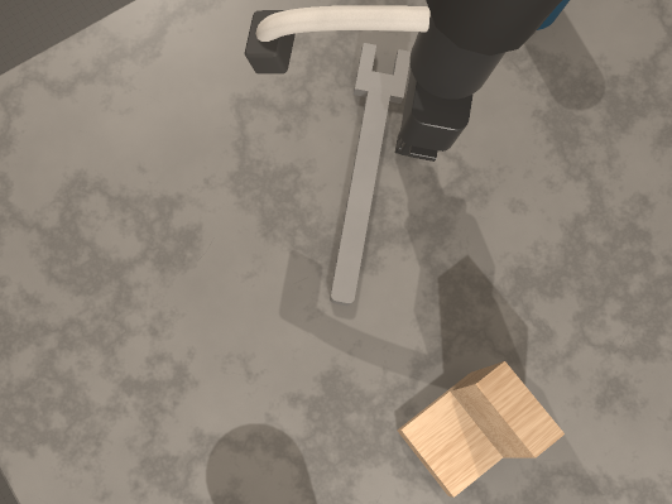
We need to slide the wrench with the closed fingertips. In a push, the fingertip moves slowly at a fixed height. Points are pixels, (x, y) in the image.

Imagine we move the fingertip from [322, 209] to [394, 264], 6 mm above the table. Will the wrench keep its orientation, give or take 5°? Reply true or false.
false
